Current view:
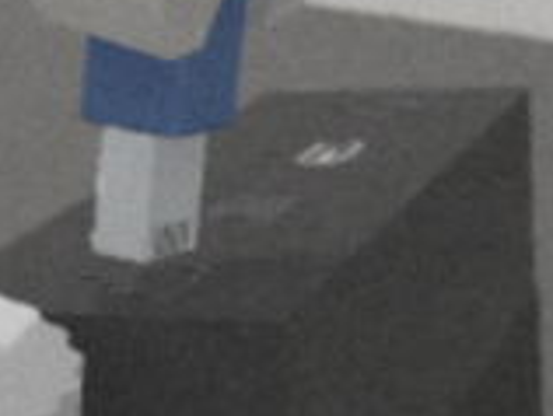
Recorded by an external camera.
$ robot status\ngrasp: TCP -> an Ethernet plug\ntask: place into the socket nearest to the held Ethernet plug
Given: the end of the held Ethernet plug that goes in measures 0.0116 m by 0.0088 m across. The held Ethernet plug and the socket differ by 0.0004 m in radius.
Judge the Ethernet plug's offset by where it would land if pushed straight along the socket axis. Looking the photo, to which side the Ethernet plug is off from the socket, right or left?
Left
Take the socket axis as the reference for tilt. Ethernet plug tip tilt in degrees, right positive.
-9
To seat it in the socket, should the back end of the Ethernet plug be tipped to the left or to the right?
left
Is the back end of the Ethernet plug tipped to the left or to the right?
right
